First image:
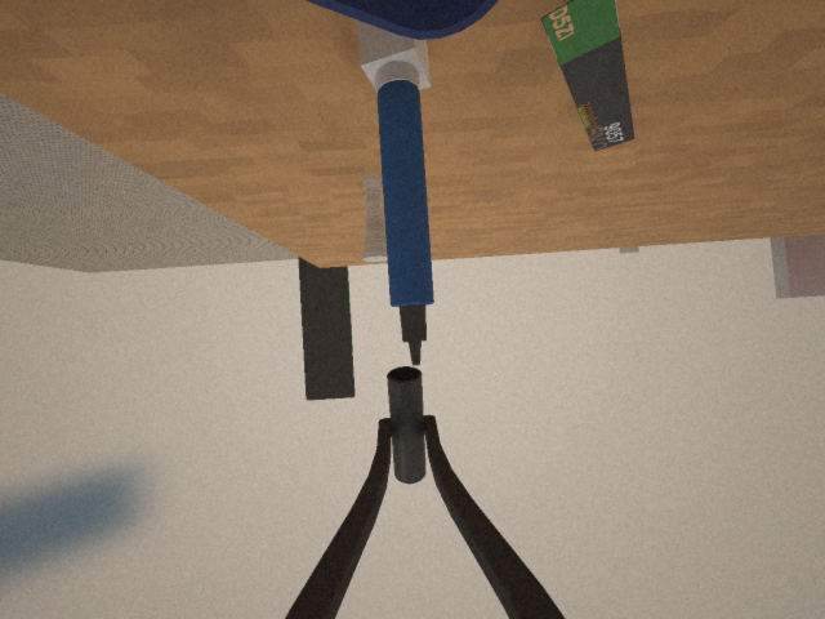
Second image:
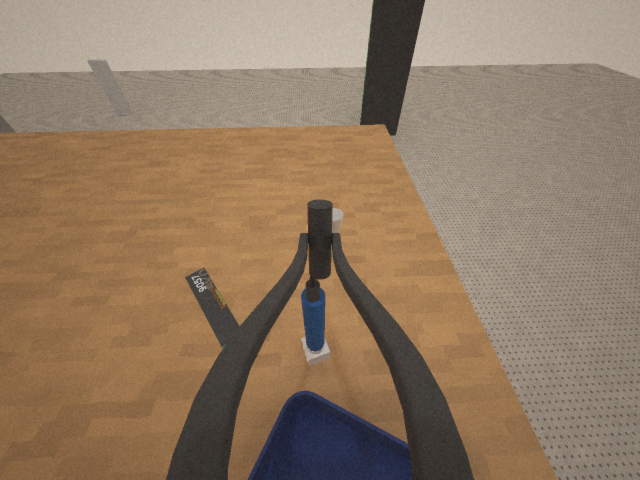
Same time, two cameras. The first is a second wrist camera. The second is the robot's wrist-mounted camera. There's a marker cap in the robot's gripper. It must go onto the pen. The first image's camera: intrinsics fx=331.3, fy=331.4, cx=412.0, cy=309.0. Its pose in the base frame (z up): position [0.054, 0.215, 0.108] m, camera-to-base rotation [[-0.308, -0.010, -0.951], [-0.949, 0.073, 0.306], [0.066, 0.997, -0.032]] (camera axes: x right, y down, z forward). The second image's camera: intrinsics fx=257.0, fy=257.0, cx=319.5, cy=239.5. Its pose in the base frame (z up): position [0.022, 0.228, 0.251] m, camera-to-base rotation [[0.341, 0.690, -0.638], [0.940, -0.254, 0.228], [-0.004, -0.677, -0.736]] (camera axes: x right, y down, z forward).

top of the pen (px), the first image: [416, 365]
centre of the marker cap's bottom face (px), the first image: [404, 373]
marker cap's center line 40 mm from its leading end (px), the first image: [409, 465]
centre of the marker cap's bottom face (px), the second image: [320, 273]
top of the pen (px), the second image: [312, 276]
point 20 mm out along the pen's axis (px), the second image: [311, 255]
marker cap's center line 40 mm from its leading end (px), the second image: [320, 209]
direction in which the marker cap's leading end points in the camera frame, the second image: [0.00, 0.87, 0.50]
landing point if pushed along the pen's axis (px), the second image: [320, 275]
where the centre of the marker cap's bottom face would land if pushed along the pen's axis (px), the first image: [403, 365]
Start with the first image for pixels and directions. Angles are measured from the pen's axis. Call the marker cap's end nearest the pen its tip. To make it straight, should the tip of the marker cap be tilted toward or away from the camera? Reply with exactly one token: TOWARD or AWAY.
AWAY
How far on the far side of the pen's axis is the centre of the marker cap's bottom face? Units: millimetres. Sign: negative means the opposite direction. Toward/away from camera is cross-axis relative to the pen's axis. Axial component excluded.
0.4
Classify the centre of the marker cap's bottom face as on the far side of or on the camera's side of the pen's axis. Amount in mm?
far side, 0.4 mm
